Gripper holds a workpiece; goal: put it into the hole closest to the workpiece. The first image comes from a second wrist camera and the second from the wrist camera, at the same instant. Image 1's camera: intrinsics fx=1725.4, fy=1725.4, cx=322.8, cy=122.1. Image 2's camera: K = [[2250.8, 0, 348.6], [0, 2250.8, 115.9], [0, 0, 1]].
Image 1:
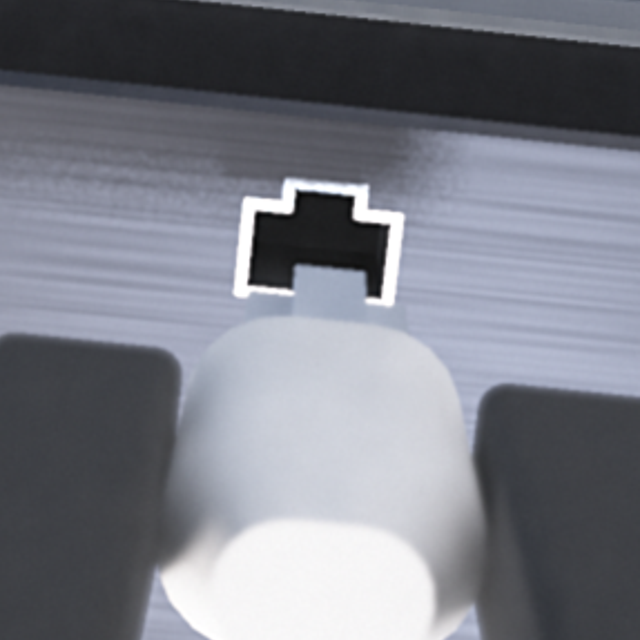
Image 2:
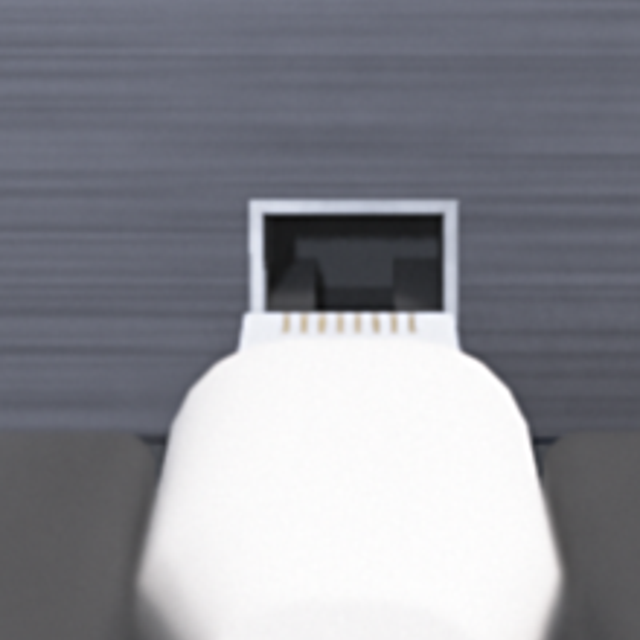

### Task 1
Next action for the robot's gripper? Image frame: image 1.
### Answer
It's lined up and straight, so push it straight in.
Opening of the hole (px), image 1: (318, 254)
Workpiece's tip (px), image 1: (322, 339)
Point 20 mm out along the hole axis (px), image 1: (319, 327)
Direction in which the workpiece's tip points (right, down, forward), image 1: [0.00, -0.20, 0.98]
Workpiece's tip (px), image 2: (349, 369)
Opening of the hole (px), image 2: (353, 263)
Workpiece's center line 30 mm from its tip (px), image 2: (349, 582)
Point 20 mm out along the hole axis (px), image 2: (352, 355)
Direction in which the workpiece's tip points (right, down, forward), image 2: [0.00, -0.20, 0.98]
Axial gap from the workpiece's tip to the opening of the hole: 2.27 cm
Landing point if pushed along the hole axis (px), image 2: (351, 263)
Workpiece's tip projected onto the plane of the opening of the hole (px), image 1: (320, 254)

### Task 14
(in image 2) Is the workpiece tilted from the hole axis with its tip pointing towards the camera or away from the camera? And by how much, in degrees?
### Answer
0 degrees
